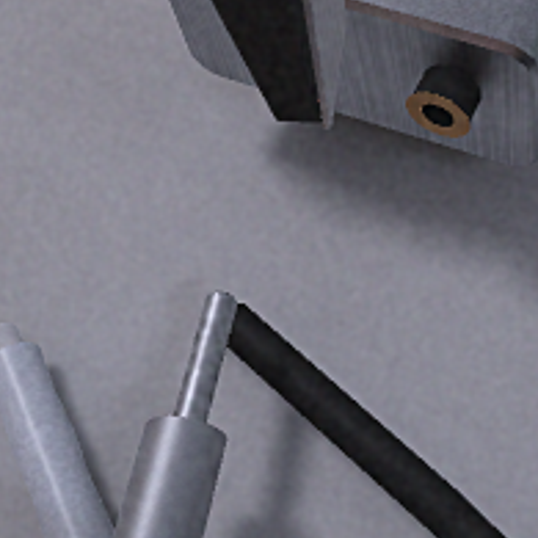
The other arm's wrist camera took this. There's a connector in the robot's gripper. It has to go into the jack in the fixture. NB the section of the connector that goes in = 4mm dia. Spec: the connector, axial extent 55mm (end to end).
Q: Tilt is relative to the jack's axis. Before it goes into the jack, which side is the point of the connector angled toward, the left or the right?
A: It's angled toward the left.
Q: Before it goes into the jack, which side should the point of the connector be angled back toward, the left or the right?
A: It should be angled back toward the right.
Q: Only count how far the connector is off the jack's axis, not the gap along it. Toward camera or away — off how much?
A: 19.6 mm away from the camera.
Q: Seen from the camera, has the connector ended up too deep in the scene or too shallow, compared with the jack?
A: Too deep
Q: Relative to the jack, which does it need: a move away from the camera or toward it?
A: toward
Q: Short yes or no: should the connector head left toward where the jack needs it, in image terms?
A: No
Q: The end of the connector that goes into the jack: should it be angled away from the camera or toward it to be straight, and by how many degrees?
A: Toward the camera, 8°
